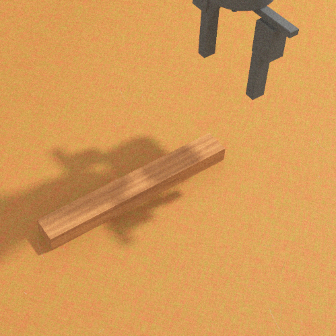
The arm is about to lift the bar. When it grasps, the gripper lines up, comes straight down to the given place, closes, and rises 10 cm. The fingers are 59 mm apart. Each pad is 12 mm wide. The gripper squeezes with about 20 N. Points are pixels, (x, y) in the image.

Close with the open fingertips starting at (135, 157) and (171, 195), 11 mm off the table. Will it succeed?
Yes.
